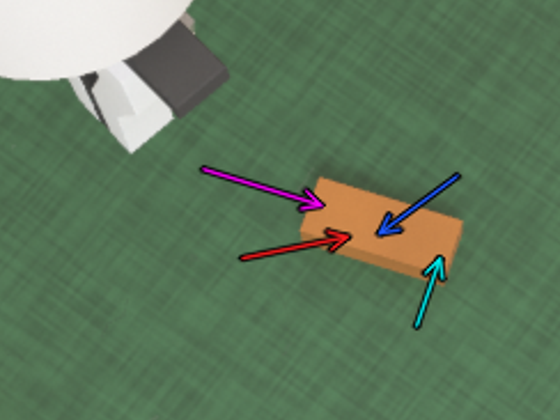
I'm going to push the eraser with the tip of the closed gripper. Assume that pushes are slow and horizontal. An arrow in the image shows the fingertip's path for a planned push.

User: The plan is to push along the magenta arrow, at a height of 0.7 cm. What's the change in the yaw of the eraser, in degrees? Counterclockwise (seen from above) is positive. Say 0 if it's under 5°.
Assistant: 0
